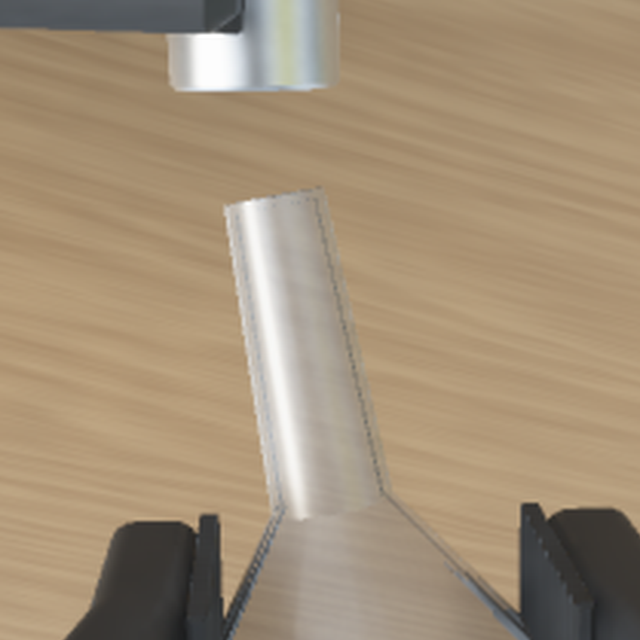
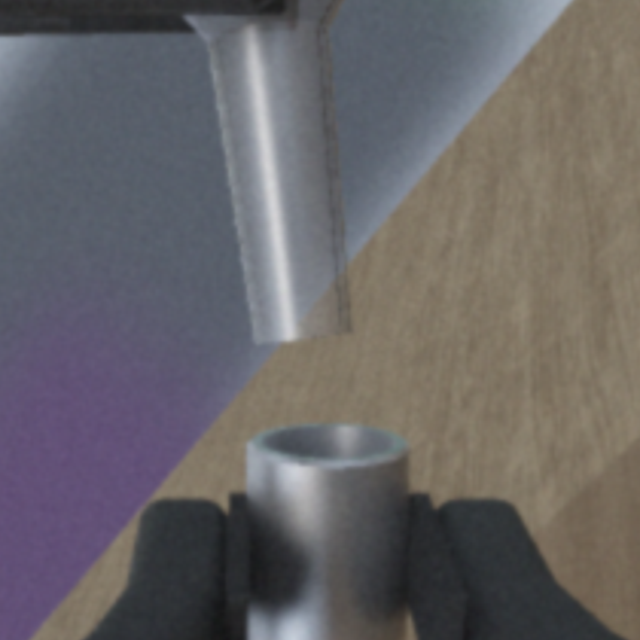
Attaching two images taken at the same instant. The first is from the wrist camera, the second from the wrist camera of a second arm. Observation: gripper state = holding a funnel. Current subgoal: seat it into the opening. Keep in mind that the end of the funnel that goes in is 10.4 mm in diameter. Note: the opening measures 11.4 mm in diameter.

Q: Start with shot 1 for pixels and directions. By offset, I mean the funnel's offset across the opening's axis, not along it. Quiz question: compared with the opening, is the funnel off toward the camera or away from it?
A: Toward it
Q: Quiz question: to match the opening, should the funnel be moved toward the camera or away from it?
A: Away from it
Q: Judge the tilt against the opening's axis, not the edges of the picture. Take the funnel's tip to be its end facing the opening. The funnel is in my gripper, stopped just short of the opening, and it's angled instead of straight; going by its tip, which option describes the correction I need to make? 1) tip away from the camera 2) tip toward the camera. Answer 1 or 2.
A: 2
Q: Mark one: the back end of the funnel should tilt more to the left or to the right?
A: left
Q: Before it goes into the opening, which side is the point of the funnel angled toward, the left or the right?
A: It's angled toward the left.
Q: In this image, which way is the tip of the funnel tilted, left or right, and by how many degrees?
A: Left, 9 degrees
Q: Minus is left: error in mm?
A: 1.2 mm
